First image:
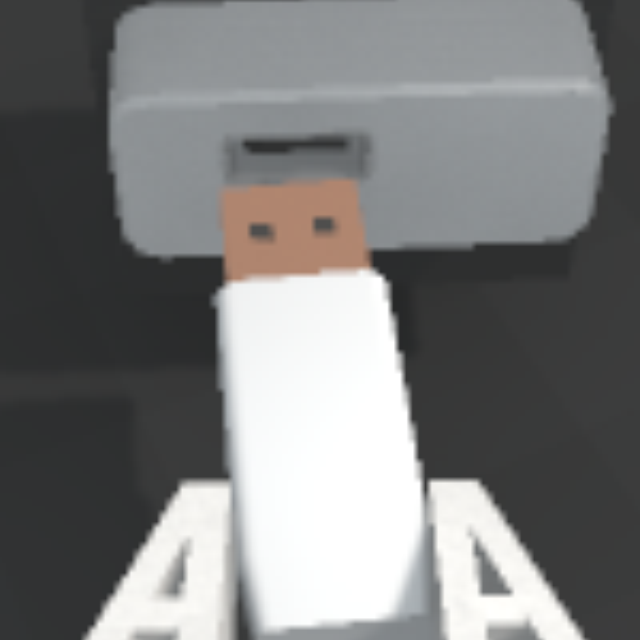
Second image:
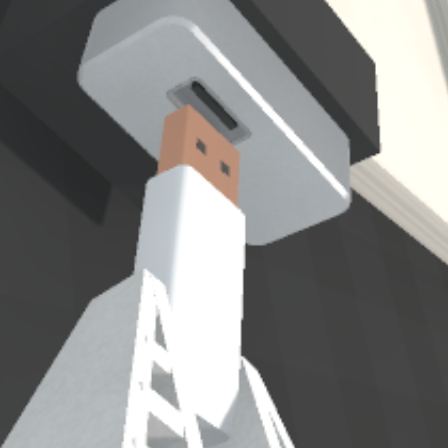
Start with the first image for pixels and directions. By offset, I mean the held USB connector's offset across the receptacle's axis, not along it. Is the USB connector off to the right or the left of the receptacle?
It's off to the left.

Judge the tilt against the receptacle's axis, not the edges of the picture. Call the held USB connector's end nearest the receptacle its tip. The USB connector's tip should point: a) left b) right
b

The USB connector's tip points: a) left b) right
a

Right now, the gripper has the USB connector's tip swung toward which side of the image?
Left
